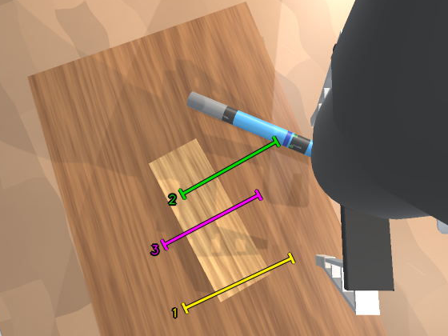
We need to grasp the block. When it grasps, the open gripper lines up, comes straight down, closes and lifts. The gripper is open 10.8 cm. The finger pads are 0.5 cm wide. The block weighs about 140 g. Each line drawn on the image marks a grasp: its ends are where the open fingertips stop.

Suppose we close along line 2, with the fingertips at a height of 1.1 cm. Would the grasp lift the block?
No
